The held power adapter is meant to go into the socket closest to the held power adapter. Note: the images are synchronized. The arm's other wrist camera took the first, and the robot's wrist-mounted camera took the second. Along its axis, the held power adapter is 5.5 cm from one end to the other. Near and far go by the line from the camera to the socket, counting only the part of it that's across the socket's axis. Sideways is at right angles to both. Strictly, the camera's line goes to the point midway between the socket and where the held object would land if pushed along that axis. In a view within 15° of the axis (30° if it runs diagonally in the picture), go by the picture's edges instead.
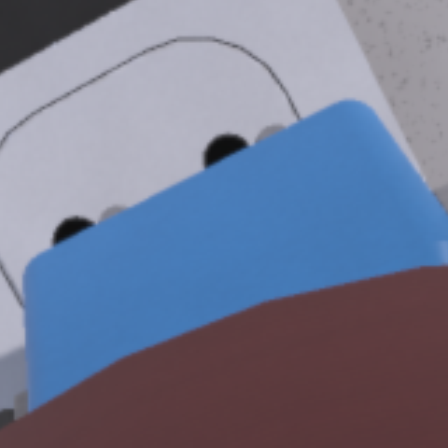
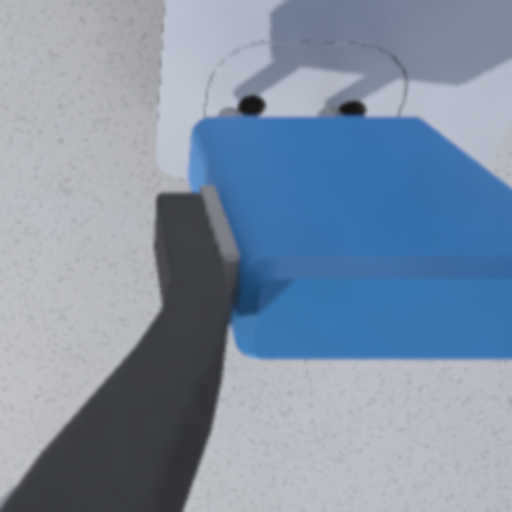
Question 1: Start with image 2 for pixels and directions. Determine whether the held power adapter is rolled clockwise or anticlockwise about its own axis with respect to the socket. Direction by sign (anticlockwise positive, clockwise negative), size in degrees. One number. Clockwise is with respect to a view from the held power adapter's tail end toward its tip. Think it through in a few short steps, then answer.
Across its tip, its midline runs from (217, 116) to (337, 116)
Matched to the socket, that would run from (217, 116) to (337, 116)
So it's rolled about 0°
=> 0
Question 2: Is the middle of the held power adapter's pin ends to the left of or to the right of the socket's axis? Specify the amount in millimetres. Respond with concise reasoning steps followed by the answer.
Tip at (277, 116), socket at (301, 109)
Gap along the axis ≈ 3.1 mm
Pushed straight in, it lands at (275, 106)
Its miss has a component of 24.2 px to the left
Scale that way ≈ 5.37 px/mm
Offset = 24.2 / 5.37 = 4.5 mm
=> left, 4.5 mm
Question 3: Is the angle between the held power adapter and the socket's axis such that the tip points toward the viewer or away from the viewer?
away
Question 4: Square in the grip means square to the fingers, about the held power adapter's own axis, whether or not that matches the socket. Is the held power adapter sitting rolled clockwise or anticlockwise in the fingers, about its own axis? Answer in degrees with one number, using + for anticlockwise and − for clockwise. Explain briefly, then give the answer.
Across its tip, its midline runs from (217, 116) to (337, 116)
Square in the fingers, that would run from (217, 116) to (337, 116)
So it's rolled about 0°
=> 0
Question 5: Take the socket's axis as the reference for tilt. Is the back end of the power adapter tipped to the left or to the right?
right
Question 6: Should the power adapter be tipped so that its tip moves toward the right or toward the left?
Its tip should move toward the right.
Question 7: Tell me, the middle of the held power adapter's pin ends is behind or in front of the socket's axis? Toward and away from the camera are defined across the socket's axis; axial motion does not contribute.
in front
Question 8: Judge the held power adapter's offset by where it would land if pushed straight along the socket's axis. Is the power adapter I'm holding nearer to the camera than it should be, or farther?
It's nearer than it should be.
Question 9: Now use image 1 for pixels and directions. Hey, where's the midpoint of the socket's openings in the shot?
(152, 200)
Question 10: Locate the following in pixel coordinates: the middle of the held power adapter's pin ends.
(195, 182)
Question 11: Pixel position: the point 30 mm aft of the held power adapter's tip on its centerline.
(231, 290)
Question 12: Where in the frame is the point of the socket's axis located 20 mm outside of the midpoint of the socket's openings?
(169, 217)
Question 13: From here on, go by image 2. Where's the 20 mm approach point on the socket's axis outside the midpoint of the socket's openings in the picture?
(319, 178)
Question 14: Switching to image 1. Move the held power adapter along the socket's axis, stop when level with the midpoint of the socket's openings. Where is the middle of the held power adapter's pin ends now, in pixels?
(192, 180)
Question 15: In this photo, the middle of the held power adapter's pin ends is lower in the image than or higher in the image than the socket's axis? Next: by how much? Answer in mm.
higher, 2.2 mm
